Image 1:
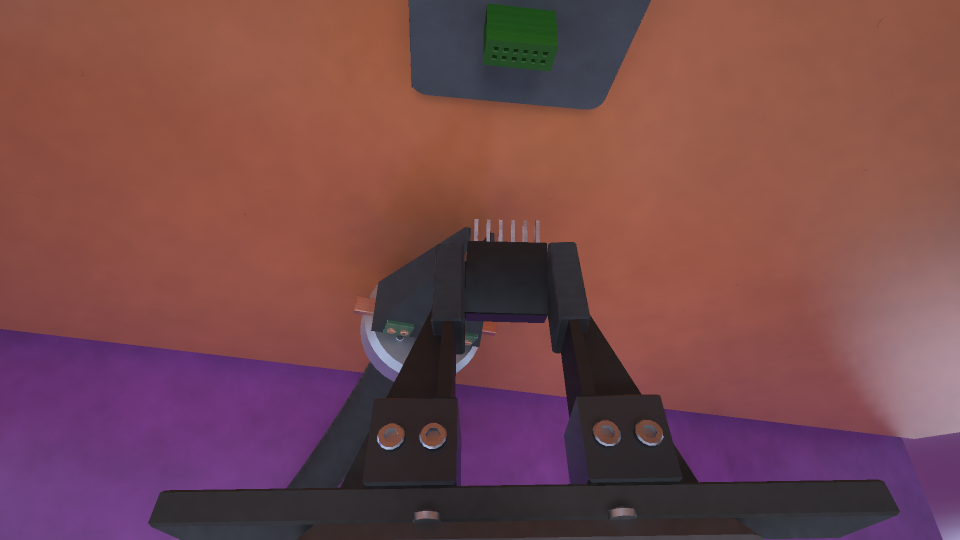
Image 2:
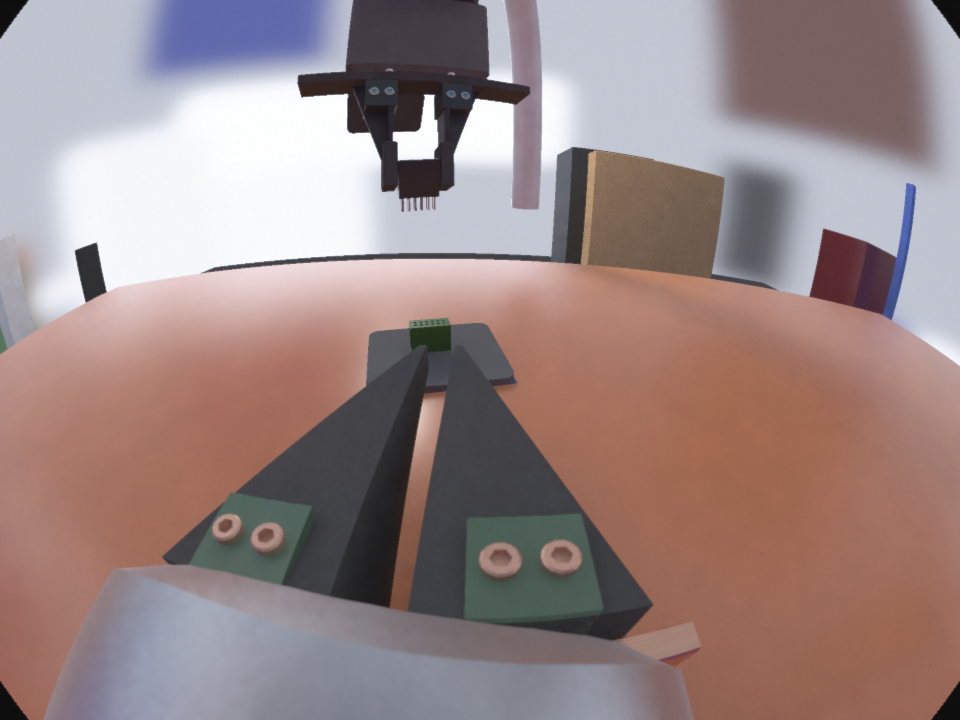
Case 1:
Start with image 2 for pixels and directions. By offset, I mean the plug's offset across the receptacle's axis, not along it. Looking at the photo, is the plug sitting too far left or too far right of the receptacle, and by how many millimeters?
Too far left, 5 mm
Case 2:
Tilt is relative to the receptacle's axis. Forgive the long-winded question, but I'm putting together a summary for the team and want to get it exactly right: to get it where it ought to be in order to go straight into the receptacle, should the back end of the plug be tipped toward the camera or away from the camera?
Away
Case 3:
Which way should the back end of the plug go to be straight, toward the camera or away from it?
Away from the camera, by 3°.
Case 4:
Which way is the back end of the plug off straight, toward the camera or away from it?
Toward the camera, by 3°.
